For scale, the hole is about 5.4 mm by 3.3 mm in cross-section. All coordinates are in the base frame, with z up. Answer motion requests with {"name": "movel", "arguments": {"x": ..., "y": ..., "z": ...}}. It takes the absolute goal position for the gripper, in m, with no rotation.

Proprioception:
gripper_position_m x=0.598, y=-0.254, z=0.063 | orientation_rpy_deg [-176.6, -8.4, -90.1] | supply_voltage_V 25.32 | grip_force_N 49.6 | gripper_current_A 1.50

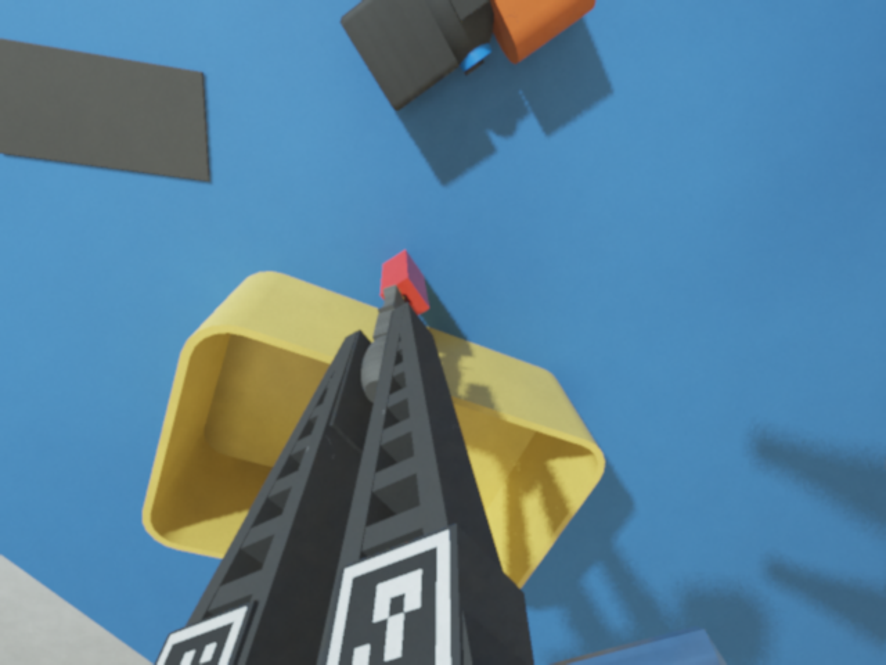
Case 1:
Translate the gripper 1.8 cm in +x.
{"name": "movel", "arguments": {"x": 0.616, "y": -0.254, "z": 0.063}}
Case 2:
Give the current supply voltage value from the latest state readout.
25.32 V
